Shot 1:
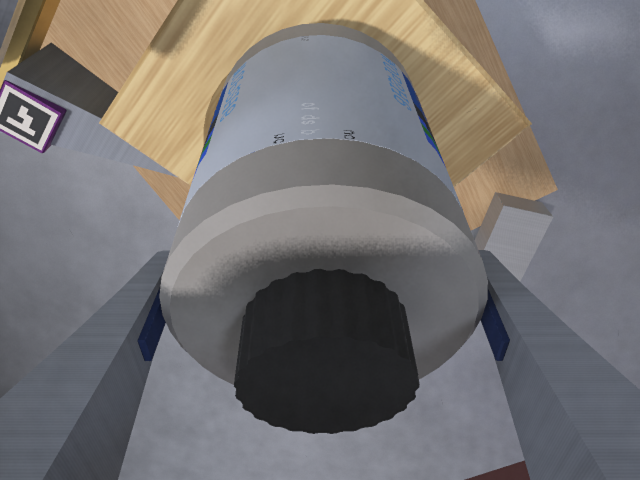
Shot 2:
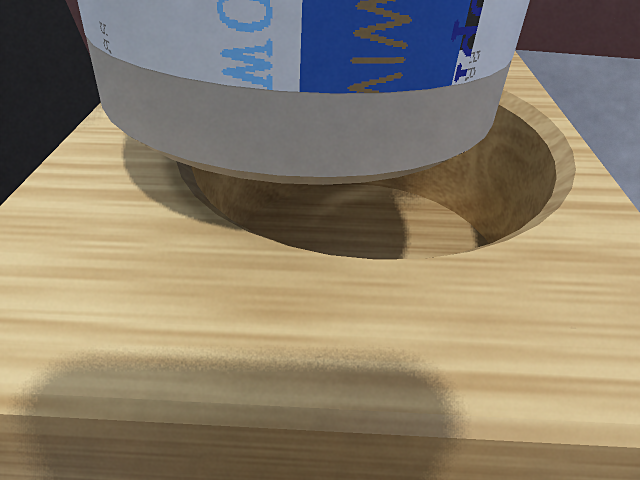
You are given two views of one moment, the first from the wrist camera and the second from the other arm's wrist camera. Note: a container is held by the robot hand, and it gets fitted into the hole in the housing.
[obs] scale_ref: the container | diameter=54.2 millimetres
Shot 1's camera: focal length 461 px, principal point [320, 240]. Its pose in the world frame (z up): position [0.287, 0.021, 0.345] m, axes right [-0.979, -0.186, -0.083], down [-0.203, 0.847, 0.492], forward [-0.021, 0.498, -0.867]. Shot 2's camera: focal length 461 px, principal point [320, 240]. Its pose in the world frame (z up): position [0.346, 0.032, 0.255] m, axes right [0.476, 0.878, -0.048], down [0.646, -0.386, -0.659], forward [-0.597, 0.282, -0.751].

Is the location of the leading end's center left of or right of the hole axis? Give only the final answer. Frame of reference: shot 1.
right

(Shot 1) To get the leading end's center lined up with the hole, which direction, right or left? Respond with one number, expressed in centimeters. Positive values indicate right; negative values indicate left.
-0.28

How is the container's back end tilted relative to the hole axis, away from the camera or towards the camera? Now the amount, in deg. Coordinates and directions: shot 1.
away, 5.5 degrees

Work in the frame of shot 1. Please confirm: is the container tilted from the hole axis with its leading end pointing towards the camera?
yes

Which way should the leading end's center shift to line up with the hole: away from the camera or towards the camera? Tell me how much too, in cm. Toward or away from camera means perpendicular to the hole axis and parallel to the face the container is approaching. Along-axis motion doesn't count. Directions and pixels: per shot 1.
away, 1.16 cm

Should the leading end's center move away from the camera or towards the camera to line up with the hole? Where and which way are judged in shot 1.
away
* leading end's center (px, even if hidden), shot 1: [318, 123]
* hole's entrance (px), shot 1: [307, 150]
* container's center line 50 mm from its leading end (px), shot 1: [322, 246]
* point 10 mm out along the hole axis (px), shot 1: [306, 165]
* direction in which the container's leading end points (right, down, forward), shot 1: [-0.02, -0.67, 0.74]
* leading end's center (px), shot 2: [301, 100]
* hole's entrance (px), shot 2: [370, 129]
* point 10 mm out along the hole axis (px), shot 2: [374, 69]
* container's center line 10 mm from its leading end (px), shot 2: [304, 28]
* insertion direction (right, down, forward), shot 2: [0.00, 0.76, 0.65]
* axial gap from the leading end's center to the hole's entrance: 0.72 cm
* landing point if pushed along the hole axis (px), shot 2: [303, 143]
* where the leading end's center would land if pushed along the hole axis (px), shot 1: [318, 114]

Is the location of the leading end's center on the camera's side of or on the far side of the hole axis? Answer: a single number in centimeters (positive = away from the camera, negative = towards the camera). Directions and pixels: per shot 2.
-0.50

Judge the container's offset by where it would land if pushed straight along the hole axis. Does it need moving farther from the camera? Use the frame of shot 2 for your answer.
Yes.

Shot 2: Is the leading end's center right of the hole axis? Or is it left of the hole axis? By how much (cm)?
left, 1.08 cm
